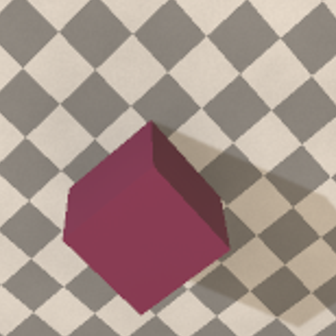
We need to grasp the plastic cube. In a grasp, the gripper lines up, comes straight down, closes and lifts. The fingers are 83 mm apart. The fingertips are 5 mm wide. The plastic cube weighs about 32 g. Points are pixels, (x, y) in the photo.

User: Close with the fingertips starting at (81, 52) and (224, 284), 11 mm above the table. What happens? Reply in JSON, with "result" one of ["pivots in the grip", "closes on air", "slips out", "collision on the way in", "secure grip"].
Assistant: {"result": "secure grip"}
